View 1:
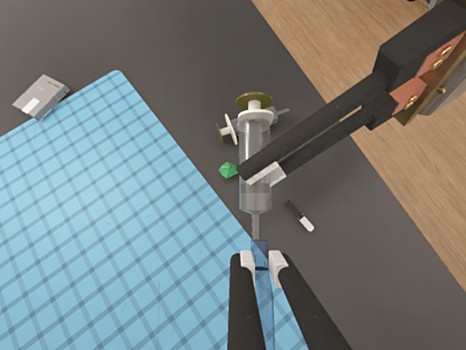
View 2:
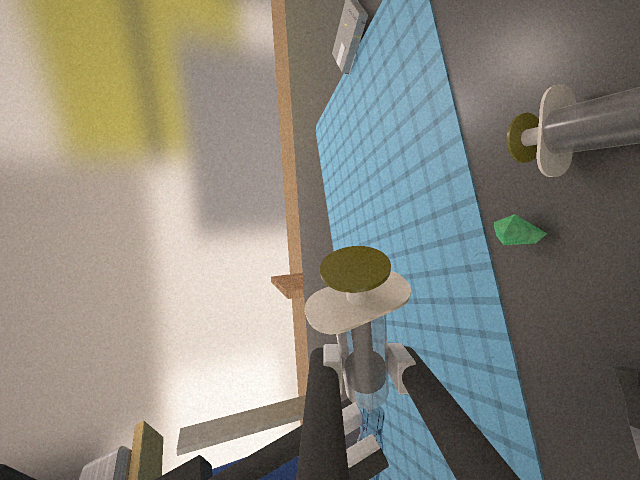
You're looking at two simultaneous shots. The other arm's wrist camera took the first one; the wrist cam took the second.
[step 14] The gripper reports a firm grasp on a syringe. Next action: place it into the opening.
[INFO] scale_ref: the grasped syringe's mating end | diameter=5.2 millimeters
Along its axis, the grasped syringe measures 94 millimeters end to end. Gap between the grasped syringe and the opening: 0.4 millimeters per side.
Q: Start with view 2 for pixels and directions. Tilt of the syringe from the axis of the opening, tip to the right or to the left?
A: Right
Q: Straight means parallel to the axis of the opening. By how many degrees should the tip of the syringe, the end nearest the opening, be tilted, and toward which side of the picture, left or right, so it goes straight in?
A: 6.0° to the left
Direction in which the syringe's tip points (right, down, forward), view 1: [0.00, 0.99, -0.10]
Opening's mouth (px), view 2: (373, 412)
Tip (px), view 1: (255, 239)
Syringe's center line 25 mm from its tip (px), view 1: (255, 200)
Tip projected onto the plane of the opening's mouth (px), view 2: (369, 409)
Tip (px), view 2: (369, 409)
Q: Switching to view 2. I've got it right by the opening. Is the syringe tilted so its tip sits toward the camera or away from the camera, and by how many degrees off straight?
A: Tip away from the camera, 4.4°
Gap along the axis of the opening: 0 mm
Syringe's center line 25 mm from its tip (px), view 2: (366, 380)
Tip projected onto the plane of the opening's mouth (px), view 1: (255, 240)
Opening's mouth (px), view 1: (259, 240)
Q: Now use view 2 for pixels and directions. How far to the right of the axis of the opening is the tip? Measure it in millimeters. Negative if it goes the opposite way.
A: -2
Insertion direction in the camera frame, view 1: [0.00, 0.97, -0.23]
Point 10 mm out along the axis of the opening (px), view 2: (375, 401)
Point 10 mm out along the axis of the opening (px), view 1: (258, 224)
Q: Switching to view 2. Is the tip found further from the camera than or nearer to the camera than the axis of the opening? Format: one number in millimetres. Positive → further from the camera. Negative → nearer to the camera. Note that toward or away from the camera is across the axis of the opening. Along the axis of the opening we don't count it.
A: 1
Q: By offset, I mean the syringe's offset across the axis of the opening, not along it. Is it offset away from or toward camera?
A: Away
